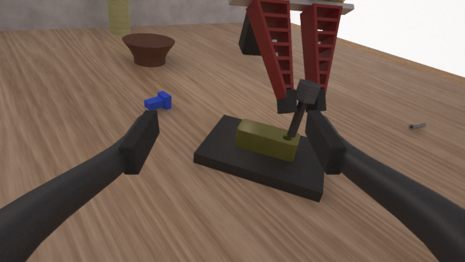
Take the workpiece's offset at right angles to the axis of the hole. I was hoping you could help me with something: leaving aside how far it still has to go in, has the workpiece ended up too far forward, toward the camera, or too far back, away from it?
forward

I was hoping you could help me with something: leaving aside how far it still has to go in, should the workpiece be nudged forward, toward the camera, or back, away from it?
back

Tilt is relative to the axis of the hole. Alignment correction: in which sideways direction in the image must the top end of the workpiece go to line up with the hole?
Left

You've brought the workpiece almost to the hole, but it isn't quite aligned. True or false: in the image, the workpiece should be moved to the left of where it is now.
True

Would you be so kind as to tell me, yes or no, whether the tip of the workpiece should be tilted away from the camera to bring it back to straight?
Yes
